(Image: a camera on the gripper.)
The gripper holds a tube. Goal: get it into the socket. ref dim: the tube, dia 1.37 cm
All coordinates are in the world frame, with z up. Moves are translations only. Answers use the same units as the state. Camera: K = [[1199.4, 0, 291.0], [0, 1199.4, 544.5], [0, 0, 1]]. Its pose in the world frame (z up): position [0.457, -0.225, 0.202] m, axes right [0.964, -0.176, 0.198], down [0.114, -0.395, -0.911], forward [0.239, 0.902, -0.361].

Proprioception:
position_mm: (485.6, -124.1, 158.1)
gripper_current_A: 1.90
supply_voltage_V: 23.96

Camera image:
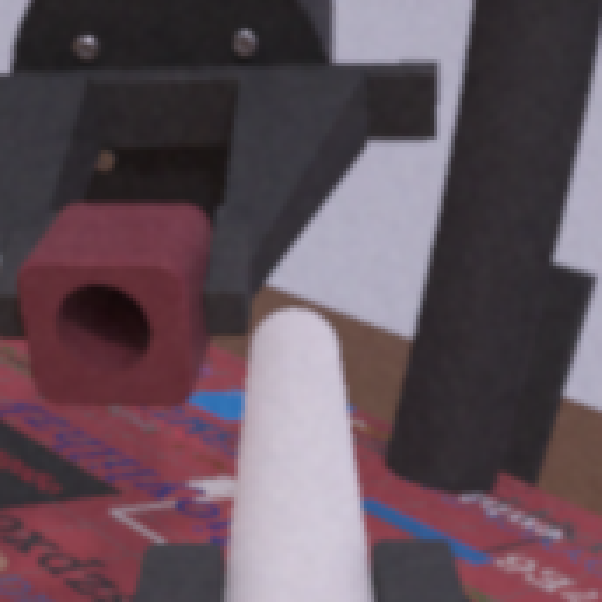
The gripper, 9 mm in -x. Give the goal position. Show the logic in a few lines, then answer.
Now at (485.6, -124.1, 158.1)
Move by (-9.0, 0.0, 0.0)
x: 485.6 - 9.0 = 476.6
y: -124.1 + 0.0 = -124.1
z: 158.1 + 0.0 = 158.1
Answer: (476.6, -124.1, 158.1)
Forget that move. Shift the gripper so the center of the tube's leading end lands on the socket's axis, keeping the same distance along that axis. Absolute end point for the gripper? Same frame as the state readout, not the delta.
(455.5, -115.3, 152.0)
